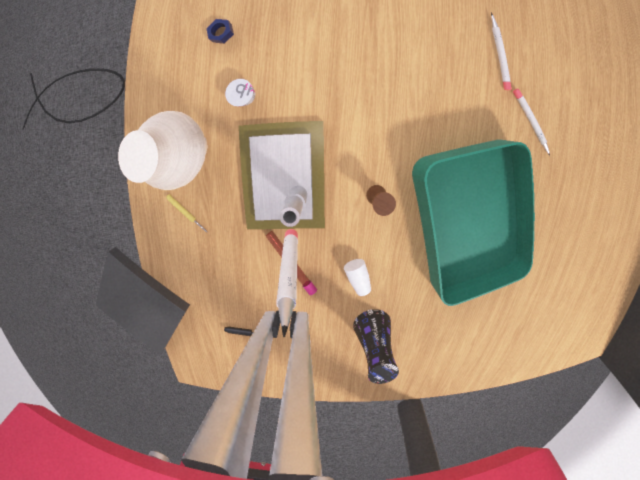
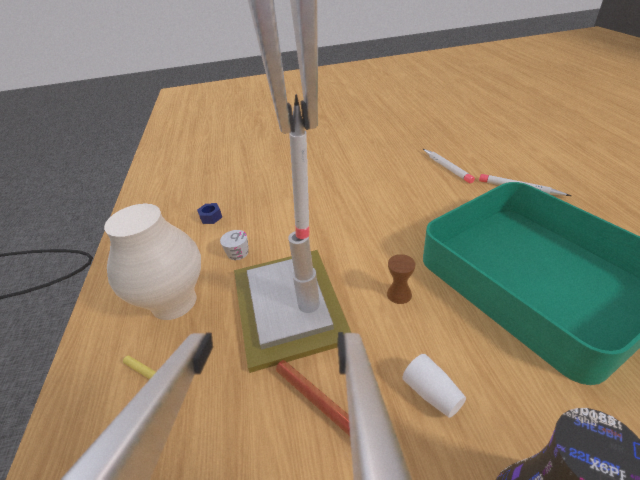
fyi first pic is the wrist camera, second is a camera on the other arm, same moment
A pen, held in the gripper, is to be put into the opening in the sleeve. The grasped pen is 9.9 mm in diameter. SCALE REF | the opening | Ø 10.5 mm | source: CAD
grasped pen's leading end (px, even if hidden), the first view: [291, 234]
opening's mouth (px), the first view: [289, 217]
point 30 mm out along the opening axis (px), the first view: [284, 230]
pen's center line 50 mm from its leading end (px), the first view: [288, 270]
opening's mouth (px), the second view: [298, 237]
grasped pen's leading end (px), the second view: [302, 235]
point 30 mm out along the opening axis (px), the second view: [293, 205]
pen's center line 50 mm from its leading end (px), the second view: [300, 177]
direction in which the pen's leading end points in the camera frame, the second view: [0.00, 0.73, 0.68]
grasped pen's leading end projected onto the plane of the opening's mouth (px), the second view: [304, 245]
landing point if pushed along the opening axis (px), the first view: [292, 230]
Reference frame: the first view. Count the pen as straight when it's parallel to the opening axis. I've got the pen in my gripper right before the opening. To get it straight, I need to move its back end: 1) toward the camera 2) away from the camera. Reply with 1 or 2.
1
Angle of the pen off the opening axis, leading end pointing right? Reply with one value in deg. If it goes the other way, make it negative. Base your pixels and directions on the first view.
-5
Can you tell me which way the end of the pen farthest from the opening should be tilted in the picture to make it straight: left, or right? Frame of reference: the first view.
Left
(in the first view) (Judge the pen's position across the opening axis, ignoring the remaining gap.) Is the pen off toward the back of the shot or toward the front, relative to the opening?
Toward the back
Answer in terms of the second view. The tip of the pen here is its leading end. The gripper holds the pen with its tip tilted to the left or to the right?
The tip is tilted to the left.
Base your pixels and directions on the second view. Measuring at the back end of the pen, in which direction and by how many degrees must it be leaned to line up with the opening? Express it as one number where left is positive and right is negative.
+4°
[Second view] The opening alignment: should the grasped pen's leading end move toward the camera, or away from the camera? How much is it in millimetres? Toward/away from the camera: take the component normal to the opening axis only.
away, 10.5 mm
